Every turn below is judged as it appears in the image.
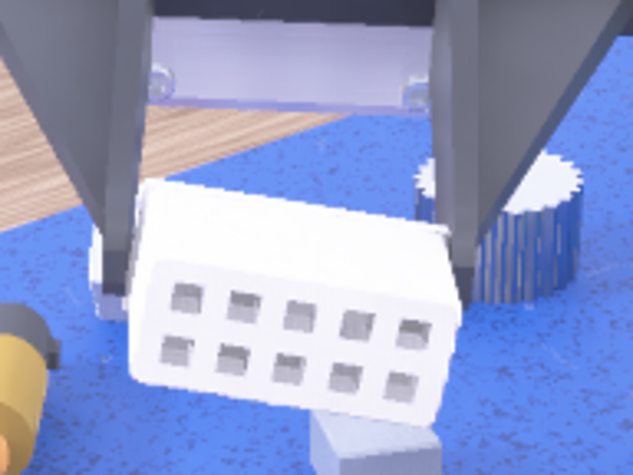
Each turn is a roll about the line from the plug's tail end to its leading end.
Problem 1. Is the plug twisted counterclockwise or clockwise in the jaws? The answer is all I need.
clockwise
